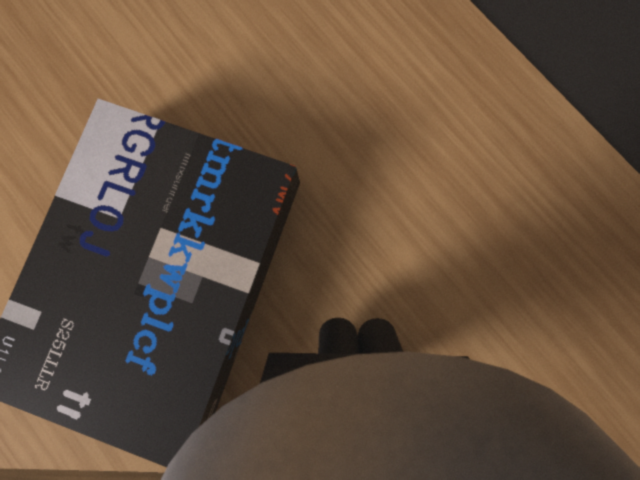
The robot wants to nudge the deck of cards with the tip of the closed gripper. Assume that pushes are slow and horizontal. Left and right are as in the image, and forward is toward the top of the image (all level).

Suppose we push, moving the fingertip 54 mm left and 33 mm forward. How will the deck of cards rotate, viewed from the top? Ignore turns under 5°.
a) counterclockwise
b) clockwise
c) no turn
a

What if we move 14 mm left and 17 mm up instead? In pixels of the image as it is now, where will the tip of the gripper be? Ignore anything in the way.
(307, 358)

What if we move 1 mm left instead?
(352, 345)
